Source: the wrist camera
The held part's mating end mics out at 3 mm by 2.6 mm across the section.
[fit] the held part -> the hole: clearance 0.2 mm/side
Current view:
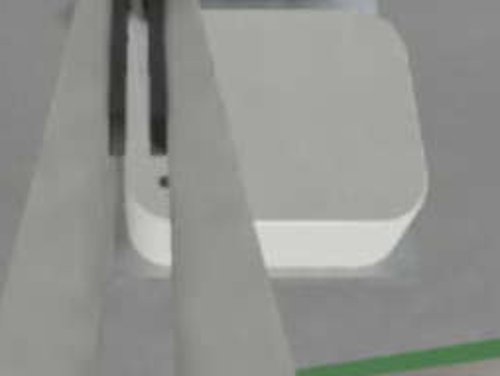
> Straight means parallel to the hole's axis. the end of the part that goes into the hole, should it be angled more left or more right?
left
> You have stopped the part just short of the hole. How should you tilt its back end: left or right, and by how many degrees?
Right, 3°
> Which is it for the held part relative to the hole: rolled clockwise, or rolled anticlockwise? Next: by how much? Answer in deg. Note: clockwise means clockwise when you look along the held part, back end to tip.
Can't tell exactly from this view: somewhere between 17 deg clockwise and 15 deg anticlockwise. A closer look or another angle would help.
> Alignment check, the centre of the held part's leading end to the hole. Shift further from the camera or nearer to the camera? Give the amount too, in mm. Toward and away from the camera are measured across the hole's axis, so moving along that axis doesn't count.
Nearer, 0.9 mm
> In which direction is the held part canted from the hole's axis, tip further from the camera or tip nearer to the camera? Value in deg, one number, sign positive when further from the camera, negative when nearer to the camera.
-1
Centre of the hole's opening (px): [165, 180]
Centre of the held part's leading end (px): [149, 128]
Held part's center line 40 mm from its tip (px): [137, 4]
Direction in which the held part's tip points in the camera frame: [0.05, 0.56, 0.83]
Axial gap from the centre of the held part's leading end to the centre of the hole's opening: 21.7 mm
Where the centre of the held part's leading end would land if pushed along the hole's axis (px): [147, 175]
